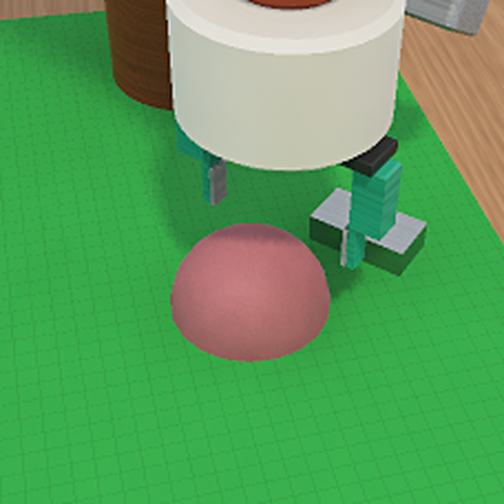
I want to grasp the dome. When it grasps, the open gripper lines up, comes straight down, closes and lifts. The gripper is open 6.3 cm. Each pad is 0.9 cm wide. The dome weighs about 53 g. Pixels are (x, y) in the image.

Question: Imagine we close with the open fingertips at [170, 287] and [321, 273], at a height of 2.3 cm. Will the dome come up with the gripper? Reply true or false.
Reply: false
